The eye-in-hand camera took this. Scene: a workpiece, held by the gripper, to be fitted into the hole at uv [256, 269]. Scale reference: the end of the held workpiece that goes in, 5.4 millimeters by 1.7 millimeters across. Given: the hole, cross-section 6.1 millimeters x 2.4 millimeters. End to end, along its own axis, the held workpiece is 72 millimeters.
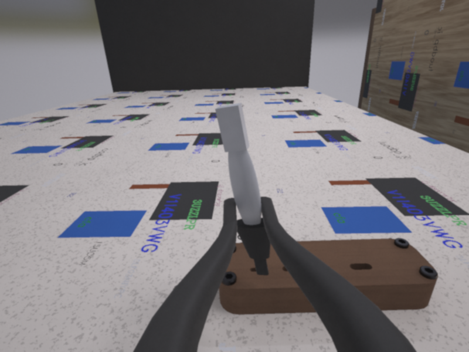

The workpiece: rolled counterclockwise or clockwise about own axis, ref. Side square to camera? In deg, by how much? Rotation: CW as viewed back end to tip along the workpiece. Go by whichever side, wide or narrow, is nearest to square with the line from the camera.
Unclear from this view: somewhere between 23 deg clockwise and 6 deg counterclockwise. A closer look or another angle would help.

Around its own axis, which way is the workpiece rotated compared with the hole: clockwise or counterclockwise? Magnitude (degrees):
Can't tell exactly from this view: somewhere between 42 deg clockwise and 13 deg clockwise. I'd look again from closer, or from another side.

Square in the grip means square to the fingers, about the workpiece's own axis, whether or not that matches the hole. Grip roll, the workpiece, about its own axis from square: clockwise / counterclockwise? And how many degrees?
Can't tell exactly from this view: probably between 41 deg clockwise and 12 deg clockwise. A closer look or another angle would help.

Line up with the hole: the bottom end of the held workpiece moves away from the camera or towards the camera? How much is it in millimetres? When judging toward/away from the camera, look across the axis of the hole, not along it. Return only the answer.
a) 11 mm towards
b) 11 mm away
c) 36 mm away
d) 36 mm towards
b

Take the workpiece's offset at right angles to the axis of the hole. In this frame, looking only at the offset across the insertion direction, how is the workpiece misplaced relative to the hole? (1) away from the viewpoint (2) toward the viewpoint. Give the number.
2

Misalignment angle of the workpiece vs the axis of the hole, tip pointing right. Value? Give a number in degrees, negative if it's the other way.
9

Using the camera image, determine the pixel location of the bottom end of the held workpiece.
x=262, y=273

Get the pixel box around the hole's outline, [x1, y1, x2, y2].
[250, 267, 262, 271]

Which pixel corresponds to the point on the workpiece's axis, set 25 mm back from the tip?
x=252, y=225

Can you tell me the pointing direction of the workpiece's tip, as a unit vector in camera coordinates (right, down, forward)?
[0.19, 0.90, 0.38]

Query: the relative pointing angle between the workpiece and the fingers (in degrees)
90

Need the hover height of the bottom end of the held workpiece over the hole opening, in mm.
8

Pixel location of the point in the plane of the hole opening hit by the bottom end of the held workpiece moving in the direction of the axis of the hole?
x=262, y=287
